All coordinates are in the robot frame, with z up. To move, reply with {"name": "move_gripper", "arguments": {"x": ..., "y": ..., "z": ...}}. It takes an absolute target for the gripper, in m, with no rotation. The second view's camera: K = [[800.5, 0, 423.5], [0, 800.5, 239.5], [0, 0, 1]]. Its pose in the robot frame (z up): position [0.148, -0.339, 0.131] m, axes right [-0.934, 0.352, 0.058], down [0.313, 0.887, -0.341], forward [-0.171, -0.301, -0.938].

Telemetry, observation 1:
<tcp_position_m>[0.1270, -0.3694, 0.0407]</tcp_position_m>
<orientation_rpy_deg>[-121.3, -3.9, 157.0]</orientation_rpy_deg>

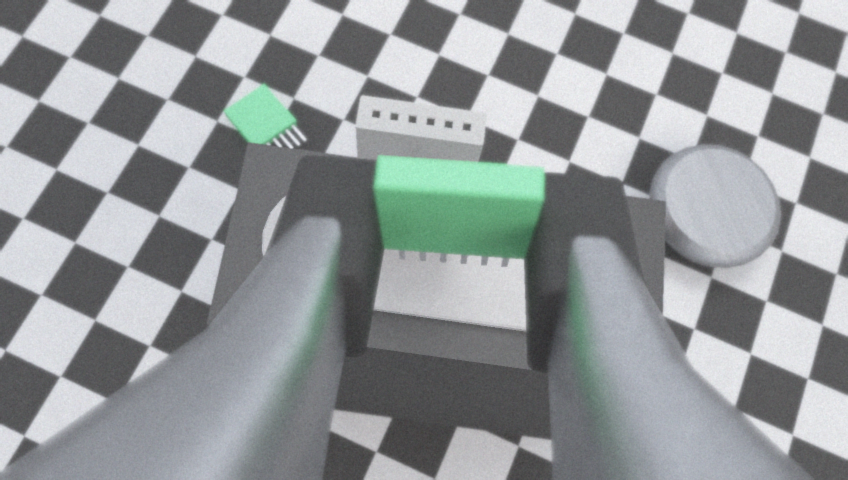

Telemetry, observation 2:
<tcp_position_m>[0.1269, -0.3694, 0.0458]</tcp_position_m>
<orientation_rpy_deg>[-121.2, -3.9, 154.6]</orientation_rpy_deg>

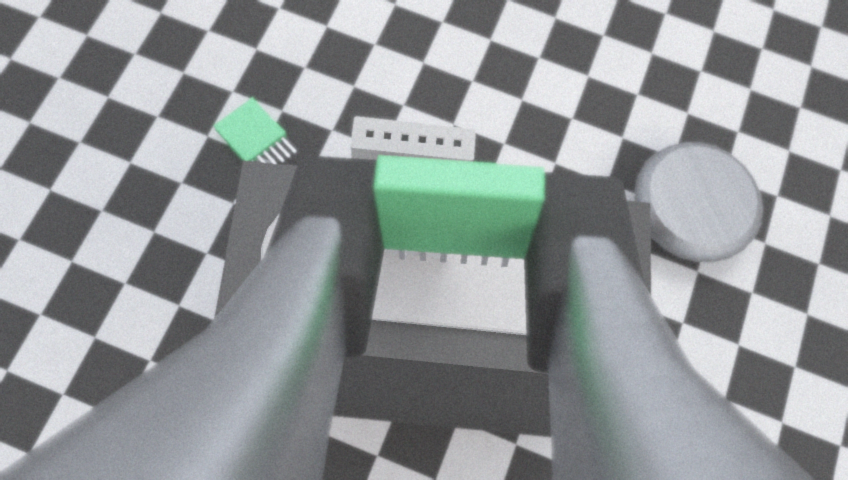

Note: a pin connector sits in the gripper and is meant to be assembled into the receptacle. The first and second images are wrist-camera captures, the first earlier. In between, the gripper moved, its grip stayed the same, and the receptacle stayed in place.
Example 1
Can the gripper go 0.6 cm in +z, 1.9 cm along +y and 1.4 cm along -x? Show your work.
Now at [0.1269, -0.3694, 0.0458]
Move by [-0.0140, 0.0190, 0.0060]
x: 0.1269 - 0.0140 = 0.1129
y: -0.3694 + 0.0190 = -0.3504
z: 0.0458 + 0.0060 = 0.0518
Final answer: {"name": "move_gripper", "arguments": {"x": 0.1129, "y": -0.3504, "z": 0.0518}}
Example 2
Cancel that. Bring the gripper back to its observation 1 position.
{"name": "move_gripper", "arguments": {"x": 0.1270, "y": -0.3694, "z": 0.0407}}
